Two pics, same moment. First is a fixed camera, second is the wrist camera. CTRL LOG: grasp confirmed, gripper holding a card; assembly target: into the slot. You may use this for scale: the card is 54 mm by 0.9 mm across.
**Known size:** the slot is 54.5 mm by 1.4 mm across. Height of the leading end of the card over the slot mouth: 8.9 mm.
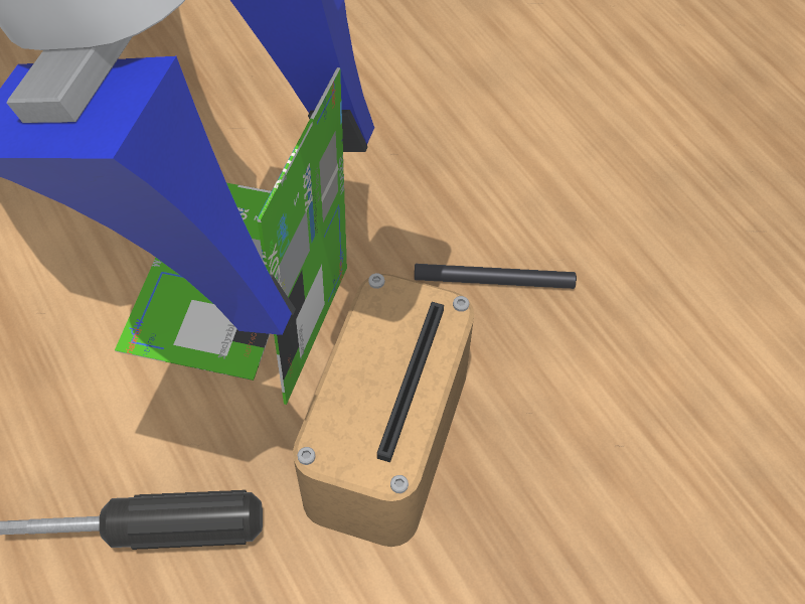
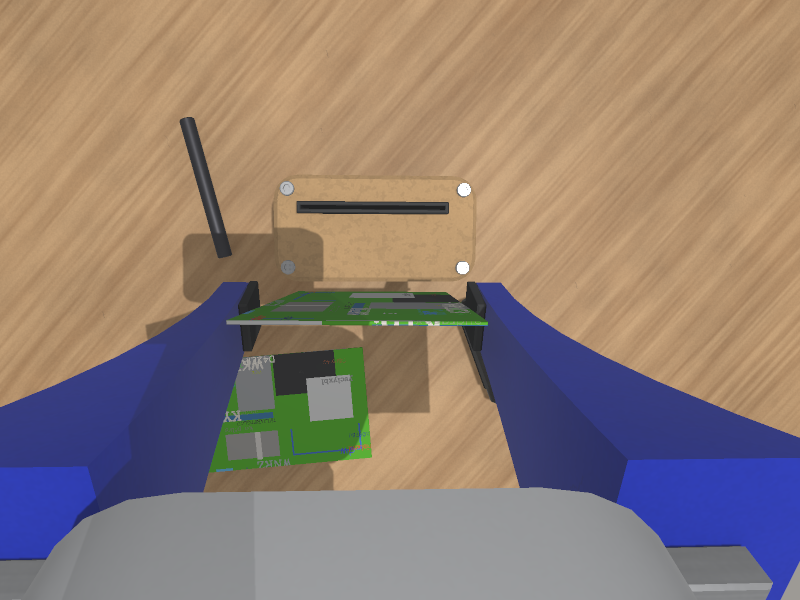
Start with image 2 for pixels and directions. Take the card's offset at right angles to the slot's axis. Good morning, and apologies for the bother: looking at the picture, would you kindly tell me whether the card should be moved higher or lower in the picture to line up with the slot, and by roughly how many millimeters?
Higher, by 32 mm
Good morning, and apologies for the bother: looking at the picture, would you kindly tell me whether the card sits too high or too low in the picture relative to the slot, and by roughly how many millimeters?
Too low, by 32 mm
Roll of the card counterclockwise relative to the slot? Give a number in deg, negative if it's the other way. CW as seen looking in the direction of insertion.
0
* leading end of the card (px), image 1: [316, 333]
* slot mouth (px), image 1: [411, 375]
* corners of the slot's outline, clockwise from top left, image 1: [433, 307], [437, 309], [388, 449], [383, 447]
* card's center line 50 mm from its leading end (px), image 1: [308, 232]
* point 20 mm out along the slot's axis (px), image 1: [413, 343]
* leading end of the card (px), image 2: [372, 292]
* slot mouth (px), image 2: [373, 207]
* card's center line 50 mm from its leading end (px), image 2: [365, 306]
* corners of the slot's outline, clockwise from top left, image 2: [302, 204], [442, 206], [442, 209], [302, 208]
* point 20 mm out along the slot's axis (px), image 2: [374, 202]
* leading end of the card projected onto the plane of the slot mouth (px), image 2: [371, 291]
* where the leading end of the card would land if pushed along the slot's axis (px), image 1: [318, 347]
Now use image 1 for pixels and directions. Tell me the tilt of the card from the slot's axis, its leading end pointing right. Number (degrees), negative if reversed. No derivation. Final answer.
-1
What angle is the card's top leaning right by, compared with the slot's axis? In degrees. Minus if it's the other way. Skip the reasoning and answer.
1
